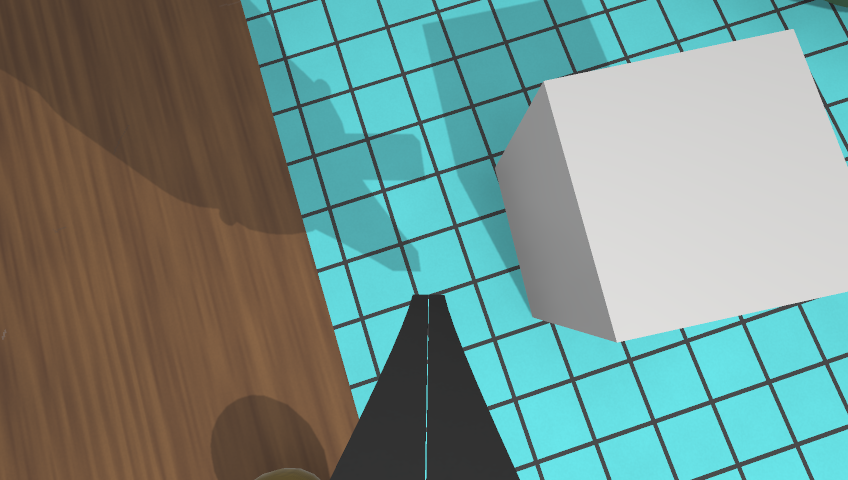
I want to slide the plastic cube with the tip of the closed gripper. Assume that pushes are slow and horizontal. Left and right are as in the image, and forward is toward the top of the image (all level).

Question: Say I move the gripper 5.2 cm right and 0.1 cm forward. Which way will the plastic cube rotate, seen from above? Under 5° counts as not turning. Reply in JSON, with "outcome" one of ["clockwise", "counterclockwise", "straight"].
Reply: {"outcome": "counterclockwise"}

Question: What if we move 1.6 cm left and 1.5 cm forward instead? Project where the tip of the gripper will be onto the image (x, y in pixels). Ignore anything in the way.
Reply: (380, 254)

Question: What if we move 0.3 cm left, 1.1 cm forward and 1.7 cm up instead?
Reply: (416, 262)

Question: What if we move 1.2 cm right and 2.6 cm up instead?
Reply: (477, 305)

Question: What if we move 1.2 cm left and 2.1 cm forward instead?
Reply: (390, 235)
